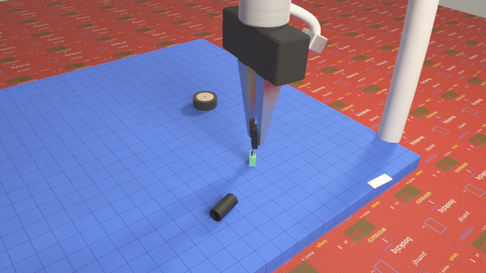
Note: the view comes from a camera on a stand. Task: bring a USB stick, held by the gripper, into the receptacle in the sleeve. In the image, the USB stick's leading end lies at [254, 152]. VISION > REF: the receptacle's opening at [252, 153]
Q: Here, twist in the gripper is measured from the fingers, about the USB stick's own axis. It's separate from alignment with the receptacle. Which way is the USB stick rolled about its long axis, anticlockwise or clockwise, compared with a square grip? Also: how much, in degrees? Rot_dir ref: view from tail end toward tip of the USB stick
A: Unclear from this view: somewhere between 65° clockwise and 15° clockwise. I'd look again from closer, or from another side.

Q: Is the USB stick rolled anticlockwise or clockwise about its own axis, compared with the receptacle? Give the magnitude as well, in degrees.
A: Hard to tell from this view: probably between 31° clockwise and 20° anticlockwise. A closer look or another angle would help.

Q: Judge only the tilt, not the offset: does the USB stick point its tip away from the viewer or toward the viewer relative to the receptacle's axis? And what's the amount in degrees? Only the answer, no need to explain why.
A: Away, 1°

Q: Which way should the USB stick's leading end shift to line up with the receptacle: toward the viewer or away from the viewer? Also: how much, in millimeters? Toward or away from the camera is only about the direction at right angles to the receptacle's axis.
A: Can't tell exactly from this view: probably between 0 mm and 12 mm away. I'd look again from closer, or from another side.

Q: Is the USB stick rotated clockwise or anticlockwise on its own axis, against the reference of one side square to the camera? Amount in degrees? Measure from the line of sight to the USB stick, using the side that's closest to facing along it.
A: Unclear from this view: somewhere between 31° clockwise and 19° anticlockwise. A closer look or another angle would help.

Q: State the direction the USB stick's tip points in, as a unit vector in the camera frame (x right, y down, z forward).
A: [-0.01, 0.81, 0.59]

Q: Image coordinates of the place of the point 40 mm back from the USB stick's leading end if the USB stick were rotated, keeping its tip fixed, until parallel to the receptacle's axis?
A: [255, 130]

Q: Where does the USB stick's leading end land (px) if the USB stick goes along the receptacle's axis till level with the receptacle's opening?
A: [253, 154]
